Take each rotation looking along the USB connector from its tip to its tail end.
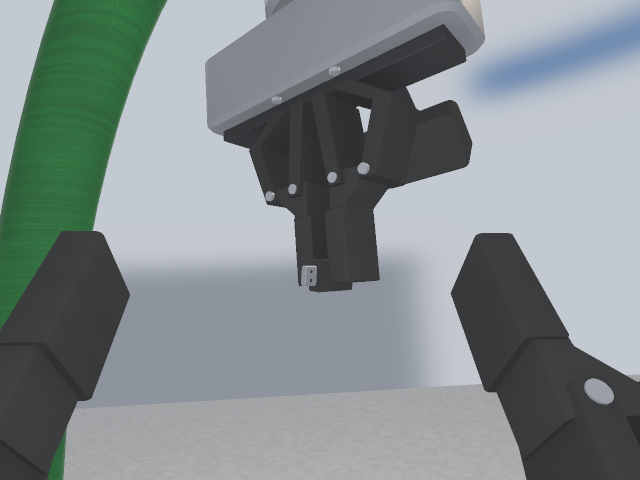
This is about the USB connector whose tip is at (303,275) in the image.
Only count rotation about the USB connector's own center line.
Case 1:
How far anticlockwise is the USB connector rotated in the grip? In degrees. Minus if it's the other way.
-10
